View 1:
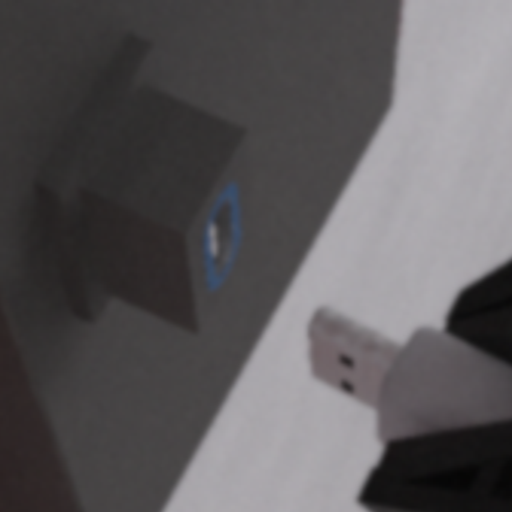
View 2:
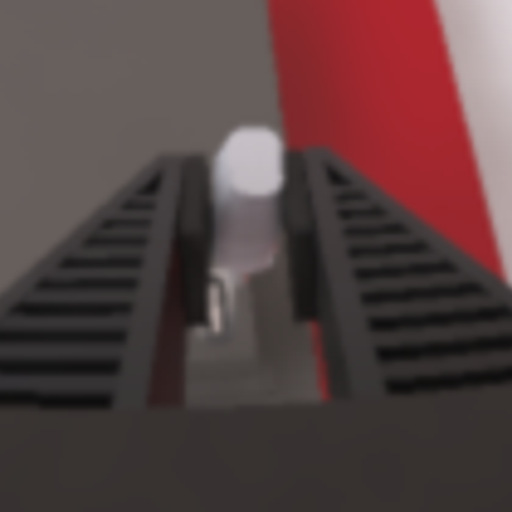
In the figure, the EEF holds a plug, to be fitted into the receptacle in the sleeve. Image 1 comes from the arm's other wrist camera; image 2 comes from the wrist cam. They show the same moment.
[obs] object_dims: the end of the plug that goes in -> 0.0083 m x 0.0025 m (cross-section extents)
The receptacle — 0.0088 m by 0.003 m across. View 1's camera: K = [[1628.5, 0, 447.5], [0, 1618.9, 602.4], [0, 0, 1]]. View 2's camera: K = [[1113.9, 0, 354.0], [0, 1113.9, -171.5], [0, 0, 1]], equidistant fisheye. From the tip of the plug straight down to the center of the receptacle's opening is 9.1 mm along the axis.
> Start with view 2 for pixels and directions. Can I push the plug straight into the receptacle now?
No. Swing the plug's back end 5 degrees left and 4 degrees away from the camera, pivoting on its tip. Turn it 3 degrees counterclockwise, as seen from its back end. Move the plug 3.1 mm left and 2.5 mm toward the camera. Then guide it straight in.
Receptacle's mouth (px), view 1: (222, 238)
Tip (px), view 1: (316, 340)
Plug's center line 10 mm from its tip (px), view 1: (436, 402)
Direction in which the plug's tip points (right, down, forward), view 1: [-0.87, -0.47, 0.15]
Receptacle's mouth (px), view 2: (215, 305)
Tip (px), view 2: (236, 255)
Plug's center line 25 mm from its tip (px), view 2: (255, 162)
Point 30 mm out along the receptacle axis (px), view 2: (205, 190)
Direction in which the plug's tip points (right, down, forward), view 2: [-0.16, 0.70, 0.70]
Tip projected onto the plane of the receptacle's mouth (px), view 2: (238, 286)
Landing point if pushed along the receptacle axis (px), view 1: (203, 289)
